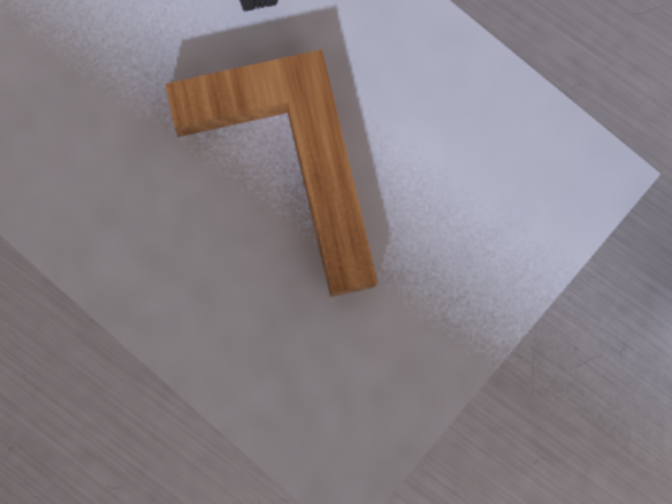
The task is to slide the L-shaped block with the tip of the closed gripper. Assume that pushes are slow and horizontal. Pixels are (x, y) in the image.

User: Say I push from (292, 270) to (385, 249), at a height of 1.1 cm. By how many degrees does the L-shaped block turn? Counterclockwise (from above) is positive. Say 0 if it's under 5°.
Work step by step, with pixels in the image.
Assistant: In the image, it goes mostly right.
The center of mass is at (293, 149).
The push's line passes below the center of mass.
Pushing right, below the center of mass, turns it counterclockwise.
Answer: 26
